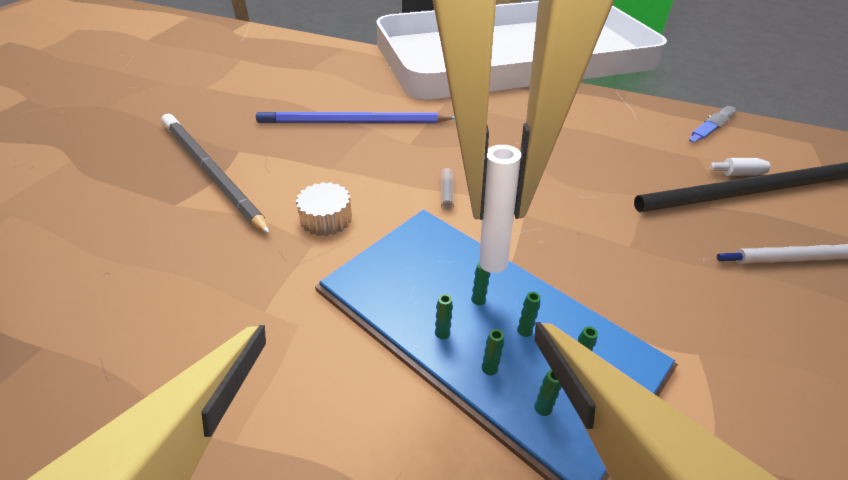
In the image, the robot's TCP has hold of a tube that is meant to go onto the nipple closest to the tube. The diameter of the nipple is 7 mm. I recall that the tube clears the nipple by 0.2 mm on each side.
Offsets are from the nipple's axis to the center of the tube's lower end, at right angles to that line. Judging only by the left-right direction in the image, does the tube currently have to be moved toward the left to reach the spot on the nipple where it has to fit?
Yes
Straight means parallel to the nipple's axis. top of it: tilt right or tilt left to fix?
right
